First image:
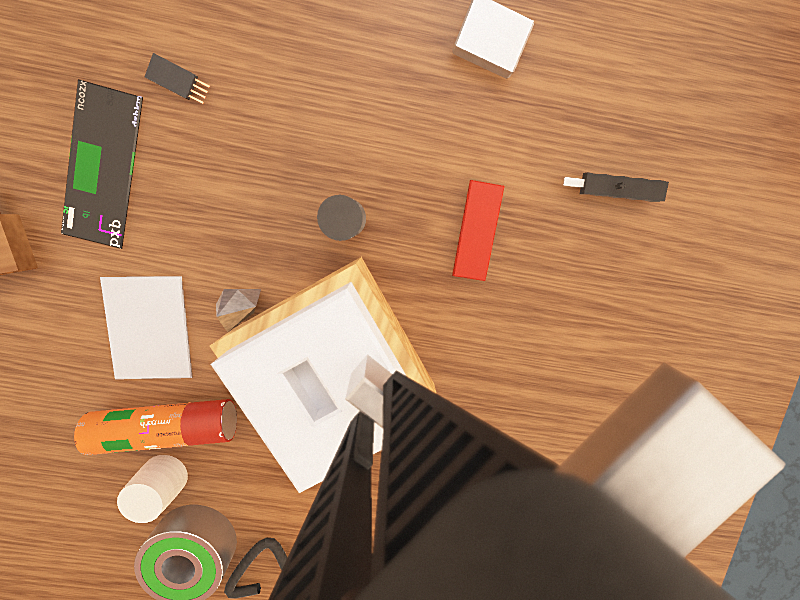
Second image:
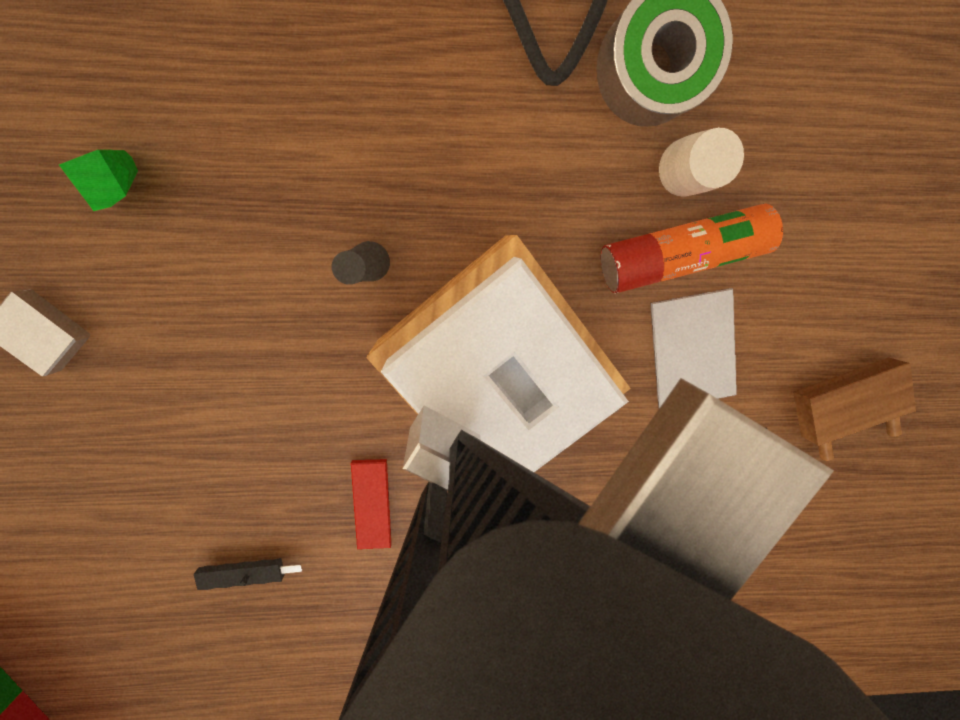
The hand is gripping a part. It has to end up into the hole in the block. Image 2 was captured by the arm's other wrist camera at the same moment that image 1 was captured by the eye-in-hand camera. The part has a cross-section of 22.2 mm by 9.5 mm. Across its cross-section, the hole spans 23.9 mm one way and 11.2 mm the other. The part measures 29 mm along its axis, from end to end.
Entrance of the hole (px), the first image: (309, 392)
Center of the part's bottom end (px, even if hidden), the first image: (381, 380)
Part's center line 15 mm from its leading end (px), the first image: (381, 394)
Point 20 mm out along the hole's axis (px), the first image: (299, 415)
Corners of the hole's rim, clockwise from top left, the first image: (281, 374), (306, 361), (337, 410), (313, 423)
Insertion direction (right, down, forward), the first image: [-0.04, -0.20, 0.98]
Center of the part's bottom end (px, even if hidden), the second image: (445, 430)
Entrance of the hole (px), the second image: (521, 391)
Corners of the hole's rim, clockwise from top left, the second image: (488, 376), (513, 356), (554, 406), (529, 425)
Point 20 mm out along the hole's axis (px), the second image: (531, 411)
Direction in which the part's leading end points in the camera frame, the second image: [-0.06, -0.29, 0.95]
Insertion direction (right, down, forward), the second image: [-0.07, -0.25, 0.97]
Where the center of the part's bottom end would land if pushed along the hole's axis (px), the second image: (445, 424)
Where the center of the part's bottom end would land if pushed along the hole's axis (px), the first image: (382, 375)
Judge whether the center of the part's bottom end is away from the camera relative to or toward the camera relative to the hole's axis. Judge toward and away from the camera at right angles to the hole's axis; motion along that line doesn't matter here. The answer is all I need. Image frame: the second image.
Away
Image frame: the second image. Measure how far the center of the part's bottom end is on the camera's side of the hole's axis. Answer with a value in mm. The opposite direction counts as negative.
-5.4
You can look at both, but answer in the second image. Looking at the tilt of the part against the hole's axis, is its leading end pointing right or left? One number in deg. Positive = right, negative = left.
1
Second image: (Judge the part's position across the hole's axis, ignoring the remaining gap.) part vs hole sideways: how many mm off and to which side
29.0 mm, left
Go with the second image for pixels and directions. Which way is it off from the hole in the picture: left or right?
Left
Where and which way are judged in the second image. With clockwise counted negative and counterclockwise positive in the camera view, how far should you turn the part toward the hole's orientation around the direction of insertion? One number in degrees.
-20°
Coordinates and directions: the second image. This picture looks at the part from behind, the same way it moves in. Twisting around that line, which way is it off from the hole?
Counterclockwise.
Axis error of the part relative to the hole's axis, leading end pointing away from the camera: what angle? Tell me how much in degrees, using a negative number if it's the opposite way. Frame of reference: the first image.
3
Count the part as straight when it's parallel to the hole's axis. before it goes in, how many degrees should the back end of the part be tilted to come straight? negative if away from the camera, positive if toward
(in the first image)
-3°
